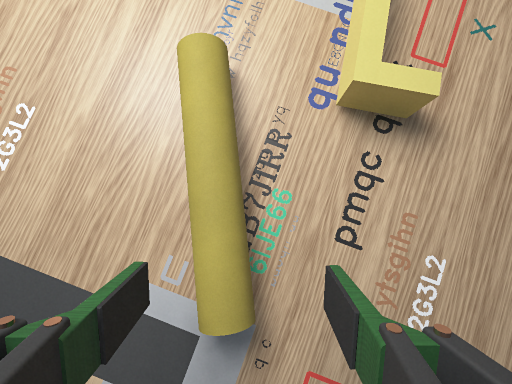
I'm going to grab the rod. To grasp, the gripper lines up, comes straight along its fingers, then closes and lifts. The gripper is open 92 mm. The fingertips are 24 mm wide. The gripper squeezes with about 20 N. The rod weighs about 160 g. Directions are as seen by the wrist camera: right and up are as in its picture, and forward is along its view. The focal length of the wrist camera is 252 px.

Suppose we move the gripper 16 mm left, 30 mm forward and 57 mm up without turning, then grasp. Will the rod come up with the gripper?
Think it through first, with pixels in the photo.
Open fingertips: [143, 178] and [286, 180]
Their height above the table: 24 mm
Way in: clear.
The fingers overlap it by 15 mm from their tips.
Width at the pads: 35 mm
Once gripped, the pads press on it about 20° from head-on.
Weight: about 160 g
Center of mass: [214, 178]
The pads can hold that.
Answer: Yes.

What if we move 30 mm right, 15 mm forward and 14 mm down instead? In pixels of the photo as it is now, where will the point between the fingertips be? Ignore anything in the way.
[289, 299]

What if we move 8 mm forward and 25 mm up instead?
[237, 235]
